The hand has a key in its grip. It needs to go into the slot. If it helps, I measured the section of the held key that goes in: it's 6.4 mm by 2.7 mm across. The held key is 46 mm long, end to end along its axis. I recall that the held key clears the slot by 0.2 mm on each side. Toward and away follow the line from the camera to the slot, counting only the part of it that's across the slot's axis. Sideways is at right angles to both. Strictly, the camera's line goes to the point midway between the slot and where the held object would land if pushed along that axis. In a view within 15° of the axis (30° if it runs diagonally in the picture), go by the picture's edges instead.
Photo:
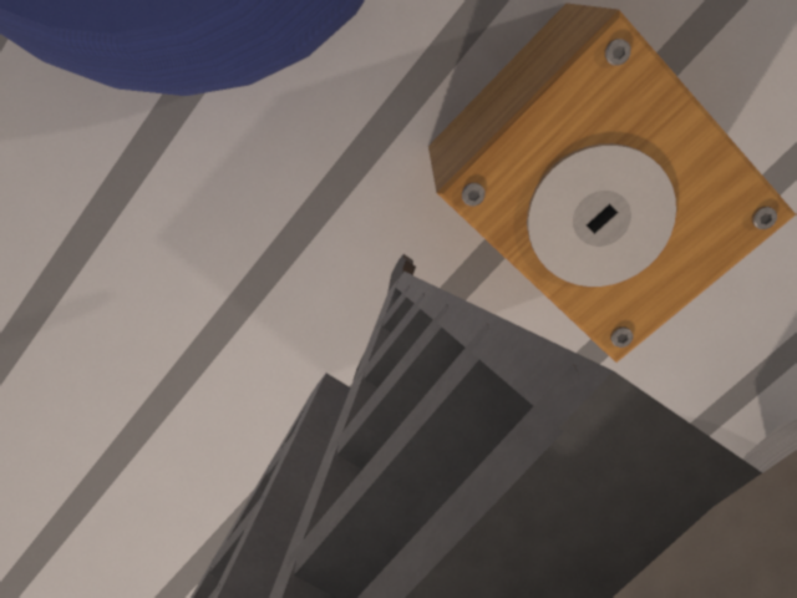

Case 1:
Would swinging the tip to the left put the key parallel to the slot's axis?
yes
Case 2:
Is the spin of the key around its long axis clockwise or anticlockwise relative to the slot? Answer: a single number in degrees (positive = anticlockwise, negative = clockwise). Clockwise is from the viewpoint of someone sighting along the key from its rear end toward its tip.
8
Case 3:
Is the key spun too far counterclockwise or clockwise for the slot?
Counterclockwise
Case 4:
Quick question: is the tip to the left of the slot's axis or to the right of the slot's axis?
left
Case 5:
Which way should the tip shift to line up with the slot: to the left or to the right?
right
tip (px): (405, 260)
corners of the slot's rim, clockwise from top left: (585, 225), (609, 203), (618, 212), (594, 234)
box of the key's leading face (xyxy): [398, 253, 413, 266]
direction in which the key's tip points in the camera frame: [0.08, -0.47, 0.88]
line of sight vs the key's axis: 25°
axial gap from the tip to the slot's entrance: 2 mm
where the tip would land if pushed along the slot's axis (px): (405, 256)
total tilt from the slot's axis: 6°
